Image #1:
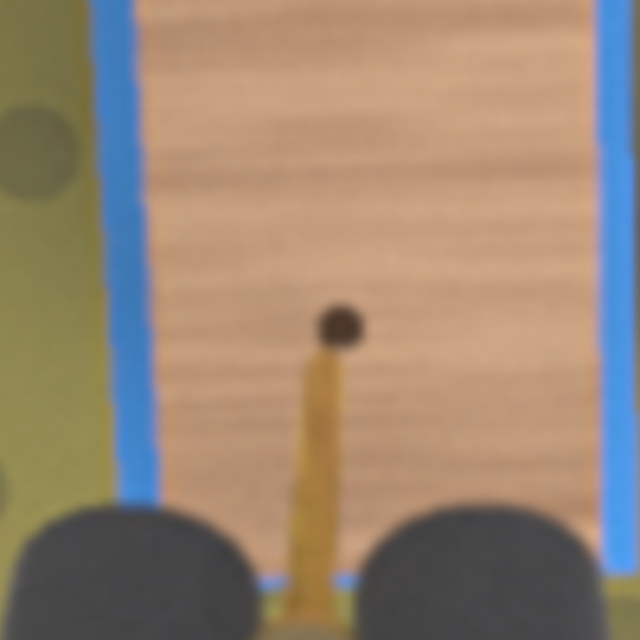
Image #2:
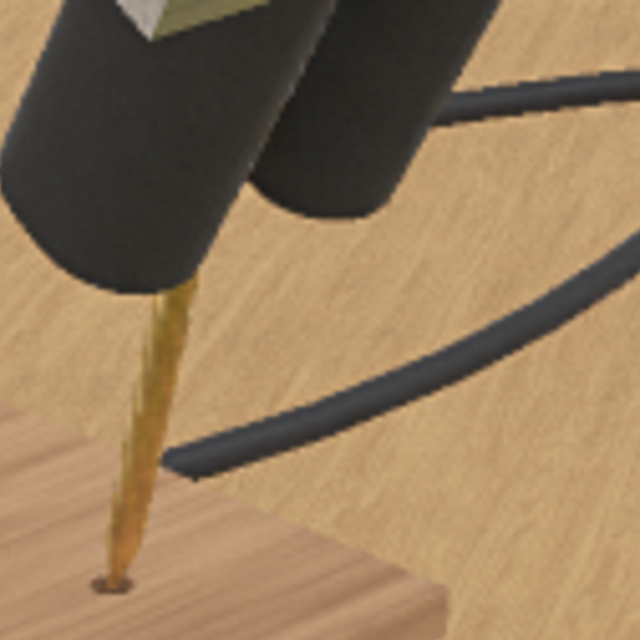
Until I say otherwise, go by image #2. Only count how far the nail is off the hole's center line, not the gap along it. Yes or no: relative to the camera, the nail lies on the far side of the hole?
No
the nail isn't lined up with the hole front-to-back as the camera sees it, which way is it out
forward, toward the camera
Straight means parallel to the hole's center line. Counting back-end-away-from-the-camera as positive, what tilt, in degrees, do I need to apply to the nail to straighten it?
13 degrees
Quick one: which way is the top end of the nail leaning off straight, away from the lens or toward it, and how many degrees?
Toward the lens, 13°
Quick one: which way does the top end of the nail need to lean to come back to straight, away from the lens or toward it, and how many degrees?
Away from the lens, 13°
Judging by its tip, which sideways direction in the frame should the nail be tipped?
Right
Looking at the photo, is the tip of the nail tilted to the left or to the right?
To the left.
